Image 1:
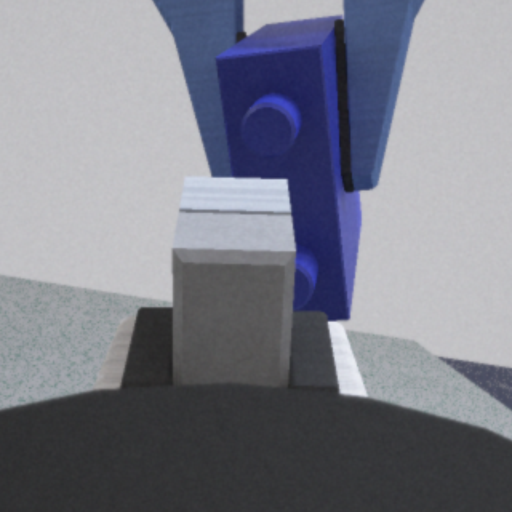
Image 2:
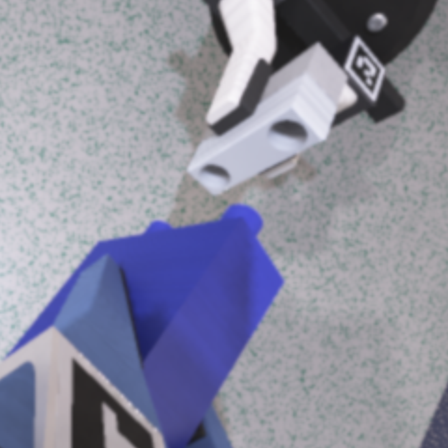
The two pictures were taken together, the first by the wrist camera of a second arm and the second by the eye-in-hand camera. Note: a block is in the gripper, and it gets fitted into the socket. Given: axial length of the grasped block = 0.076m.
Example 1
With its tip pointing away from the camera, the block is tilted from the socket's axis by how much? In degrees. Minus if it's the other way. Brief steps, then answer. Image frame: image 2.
Tip at (201, 224)
20 mm back along its center line: (156, 286)
If it were straight, that would be at (170, 293)
The difference has a component of 0.4 px toward the camera
At about 2.09 px/mm, that's 0.4 / 2.09 = 0.2 mm
Its tail end leans asin(0.2 / 20) = 1° that way, so its tip points away from the camera
So: +1
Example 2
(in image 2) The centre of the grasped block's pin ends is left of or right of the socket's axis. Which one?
left
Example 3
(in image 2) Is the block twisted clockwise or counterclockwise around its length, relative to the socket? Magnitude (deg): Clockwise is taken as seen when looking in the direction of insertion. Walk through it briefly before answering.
Across its tip, its midline runs from (192, 211) to (209, 237)
Matched to the socket, that would run from (190, 212) to (212, 236)
So it's rolled about 10° clockwise
So: clockwise, 10 degrees
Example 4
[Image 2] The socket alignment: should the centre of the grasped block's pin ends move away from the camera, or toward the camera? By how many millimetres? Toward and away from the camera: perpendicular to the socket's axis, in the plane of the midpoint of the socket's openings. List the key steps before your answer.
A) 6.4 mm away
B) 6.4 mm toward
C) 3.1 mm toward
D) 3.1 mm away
Image 2: tip at (201, 224), socket at (247, 157)
Image 1: tip at (277, 211), socket at (232, 316)
Let g be the gap along the axis, d the offset away from image 2's camera, and s the offset to the right in image 2
s ≈ -3.9 mm
In image 2 it looks 16.9 mm out along the axis: 0.71 g + 0.7 d + 0.01 s = 16.9
In image 1 it looks 16.4 mm out along the axis: 0.44 g - 0.77 d + 0.46 s = 16.4
Solving: g = 30.2 mm, d = -6.4 mm
So: A
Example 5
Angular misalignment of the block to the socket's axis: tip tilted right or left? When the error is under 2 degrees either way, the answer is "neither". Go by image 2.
right
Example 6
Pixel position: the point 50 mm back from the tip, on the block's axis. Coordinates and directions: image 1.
(305, 147)
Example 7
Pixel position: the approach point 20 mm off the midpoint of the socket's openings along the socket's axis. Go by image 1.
(234, 256)
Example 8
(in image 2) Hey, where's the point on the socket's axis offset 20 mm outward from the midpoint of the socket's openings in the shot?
(223, 214)
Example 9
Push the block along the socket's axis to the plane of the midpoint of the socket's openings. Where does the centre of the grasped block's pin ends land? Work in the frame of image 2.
(240, 135)
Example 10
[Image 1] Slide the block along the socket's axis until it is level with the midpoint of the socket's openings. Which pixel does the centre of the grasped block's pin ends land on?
(284, 293)
